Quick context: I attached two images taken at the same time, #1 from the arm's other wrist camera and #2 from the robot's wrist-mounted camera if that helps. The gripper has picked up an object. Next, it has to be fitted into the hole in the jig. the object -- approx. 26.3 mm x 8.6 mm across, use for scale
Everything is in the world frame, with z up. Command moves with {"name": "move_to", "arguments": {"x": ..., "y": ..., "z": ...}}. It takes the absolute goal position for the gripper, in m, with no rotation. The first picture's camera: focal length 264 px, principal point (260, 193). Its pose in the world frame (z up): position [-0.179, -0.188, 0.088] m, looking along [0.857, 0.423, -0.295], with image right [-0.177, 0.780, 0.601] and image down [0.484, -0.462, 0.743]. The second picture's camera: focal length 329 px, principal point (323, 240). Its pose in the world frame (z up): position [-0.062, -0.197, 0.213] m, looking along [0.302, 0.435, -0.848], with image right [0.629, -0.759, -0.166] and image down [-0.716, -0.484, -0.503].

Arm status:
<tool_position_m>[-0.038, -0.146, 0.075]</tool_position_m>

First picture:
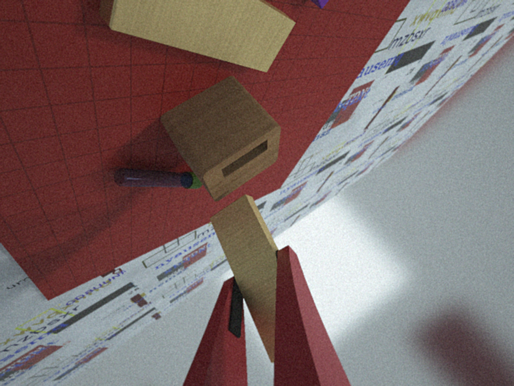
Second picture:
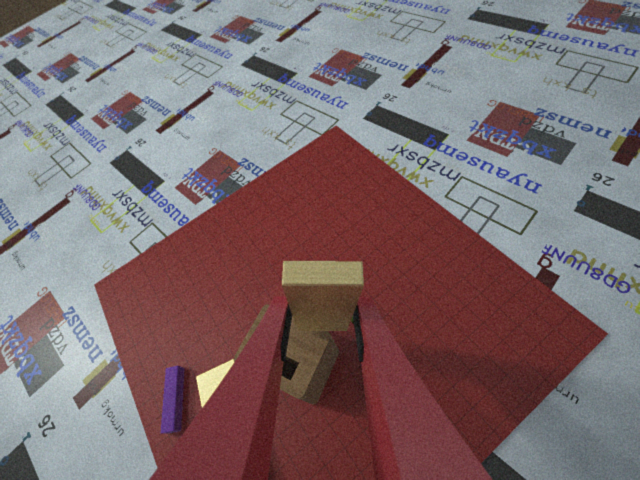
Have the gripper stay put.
{"name": "move_to", "arguments": {"x": -0.038, "y": -0.146, "z": 0.075}}
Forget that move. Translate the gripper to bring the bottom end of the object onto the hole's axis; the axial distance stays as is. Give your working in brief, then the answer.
Now at [-0.038, -0.146, 0.075]
Move by [-0.031, 0.011, 0.000]
x: -0.038 - 0.031 = -0.069
y: -0.146 + 0.011 = -0.135
z: 0.075 + 0.000 = 0.075
So: {"name": "move_to", "arguments": {"x": -0.069, "y": -0.135, "z": 0.075}}
